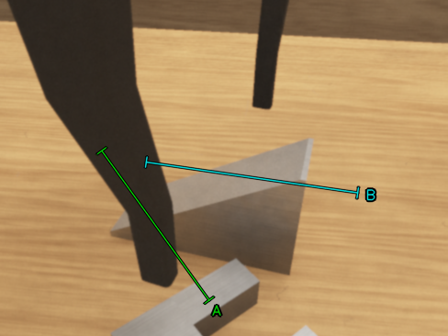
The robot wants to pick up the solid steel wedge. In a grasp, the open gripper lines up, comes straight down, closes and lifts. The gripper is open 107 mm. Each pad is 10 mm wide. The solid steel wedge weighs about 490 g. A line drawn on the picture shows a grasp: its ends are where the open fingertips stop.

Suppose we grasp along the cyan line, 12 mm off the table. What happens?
The fingers miss it, and close on air.
